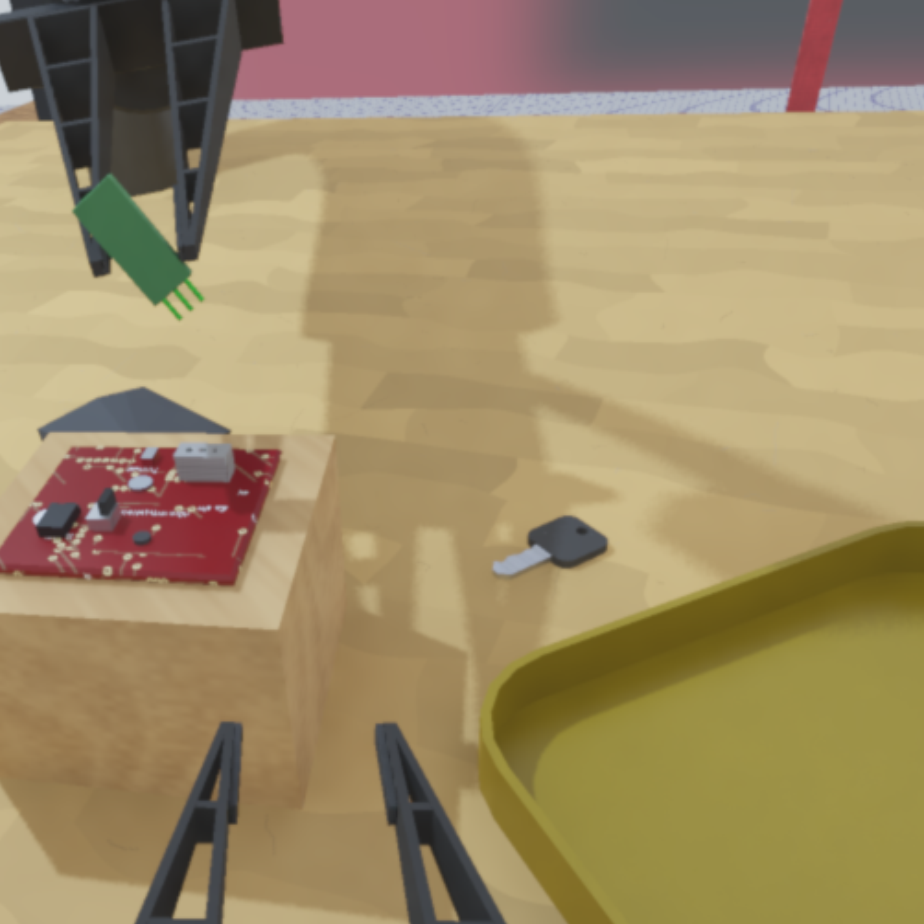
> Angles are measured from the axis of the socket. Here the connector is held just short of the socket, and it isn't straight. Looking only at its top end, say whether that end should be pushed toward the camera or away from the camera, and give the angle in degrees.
Toward the camera, 12.4°
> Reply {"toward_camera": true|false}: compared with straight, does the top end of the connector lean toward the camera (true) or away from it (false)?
{"toward_camera": false}
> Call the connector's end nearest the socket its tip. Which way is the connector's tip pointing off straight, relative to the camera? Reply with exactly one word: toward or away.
toward
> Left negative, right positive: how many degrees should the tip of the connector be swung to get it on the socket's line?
-31.9°
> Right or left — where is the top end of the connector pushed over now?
It is pushed over to the left.
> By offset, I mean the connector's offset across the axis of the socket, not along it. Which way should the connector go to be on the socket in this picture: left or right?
left
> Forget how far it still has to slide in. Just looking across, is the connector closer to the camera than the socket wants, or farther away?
farther away
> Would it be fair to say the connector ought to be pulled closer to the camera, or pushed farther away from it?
pulled
